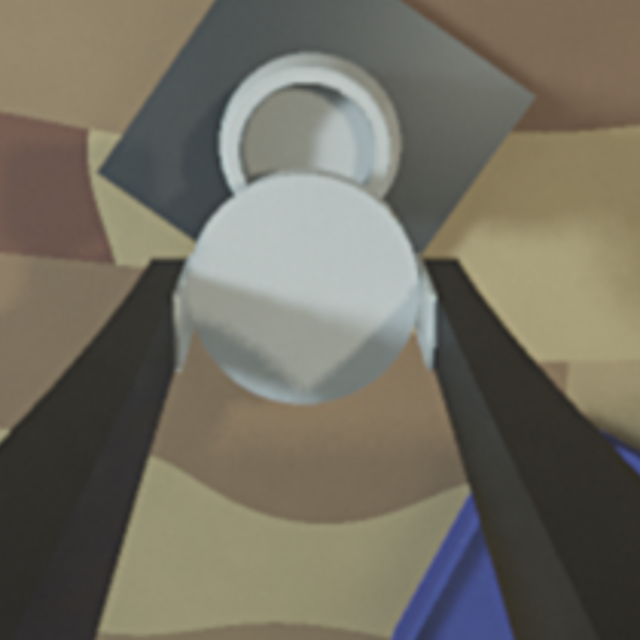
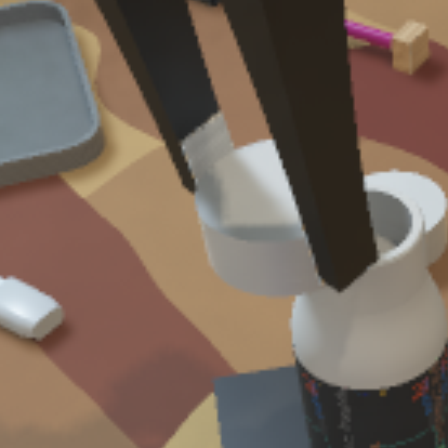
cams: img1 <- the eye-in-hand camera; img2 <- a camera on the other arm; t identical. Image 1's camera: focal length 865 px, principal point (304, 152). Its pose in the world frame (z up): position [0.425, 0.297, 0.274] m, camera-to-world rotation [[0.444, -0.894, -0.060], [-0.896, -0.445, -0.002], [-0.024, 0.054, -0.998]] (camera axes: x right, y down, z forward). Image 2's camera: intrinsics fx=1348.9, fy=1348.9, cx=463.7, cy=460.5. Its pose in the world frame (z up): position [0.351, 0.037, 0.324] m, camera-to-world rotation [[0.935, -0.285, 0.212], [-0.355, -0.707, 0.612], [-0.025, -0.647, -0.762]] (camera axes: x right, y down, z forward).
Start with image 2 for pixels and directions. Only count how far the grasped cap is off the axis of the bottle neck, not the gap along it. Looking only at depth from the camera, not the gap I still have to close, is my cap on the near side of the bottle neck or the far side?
It's on the near side.
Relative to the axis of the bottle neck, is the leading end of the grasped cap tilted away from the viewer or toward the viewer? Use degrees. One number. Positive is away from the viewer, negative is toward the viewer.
-1
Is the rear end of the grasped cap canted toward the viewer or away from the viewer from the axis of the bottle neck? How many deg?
1 degree away
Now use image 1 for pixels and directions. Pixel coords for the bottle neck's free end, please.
(307, 151)
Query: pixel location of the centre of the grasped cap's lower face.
(307, 271)
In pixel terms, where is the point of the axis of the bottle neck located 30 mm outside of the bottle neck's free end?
(303, 161)
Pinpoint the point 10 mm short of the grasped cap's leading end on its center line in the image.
(304, 282)
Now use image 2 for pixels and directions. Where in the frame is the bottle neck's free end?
(358, 223)
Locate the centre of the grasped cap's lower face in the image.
(289, 243)
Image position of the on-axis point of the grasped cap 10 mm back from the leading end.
(283, 209)
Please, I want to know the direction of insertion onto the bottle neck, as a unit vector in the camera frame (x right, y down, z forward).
[0.02, 0.65, 0.76]
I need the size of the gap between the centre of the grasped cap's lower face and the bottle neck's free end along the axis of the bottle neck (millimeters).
8
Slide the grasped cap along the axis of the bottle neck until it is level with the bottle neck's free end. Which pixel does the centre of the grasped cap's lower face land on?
(293, 268)
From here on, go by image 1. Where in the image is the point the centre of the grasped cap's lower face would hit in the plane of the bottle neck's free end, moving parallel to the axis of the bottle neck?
(308, 263)
